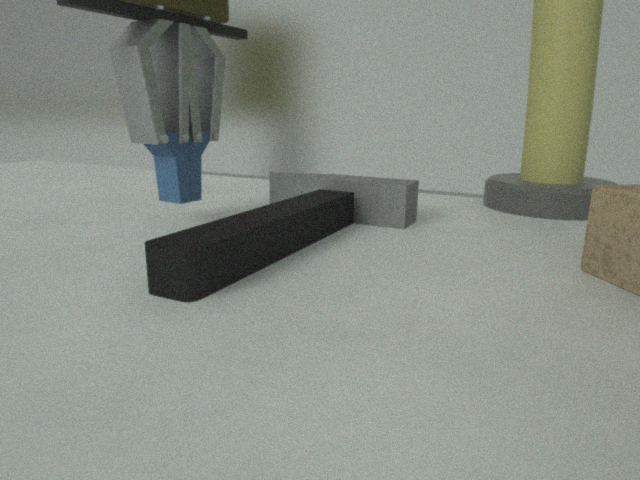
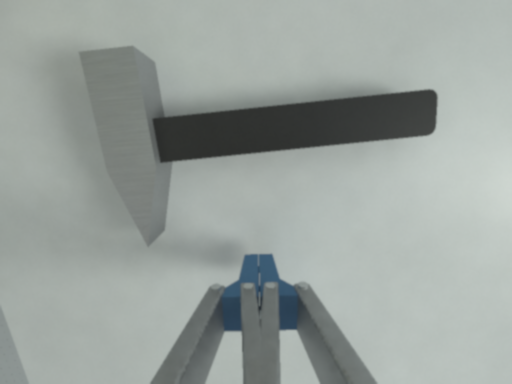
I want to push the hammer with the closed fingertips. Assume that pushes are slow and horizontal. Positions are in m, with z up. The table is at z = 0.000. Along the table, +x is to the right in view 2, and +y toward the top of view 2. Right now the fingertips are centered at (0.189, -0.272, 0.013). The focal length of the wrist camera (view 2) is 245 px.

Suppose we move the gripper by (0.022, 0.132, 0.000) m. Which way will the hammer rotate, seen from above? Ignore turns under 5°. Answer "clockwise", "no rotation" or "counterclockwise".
counterclockwise

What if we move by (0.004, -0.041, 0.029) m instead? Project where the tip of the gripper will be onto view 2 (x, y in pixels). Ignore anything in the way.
(266, 363)

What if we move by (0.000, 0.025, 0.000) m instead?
(259, 230)

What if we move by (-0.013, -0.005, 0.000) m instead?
(238, 274)
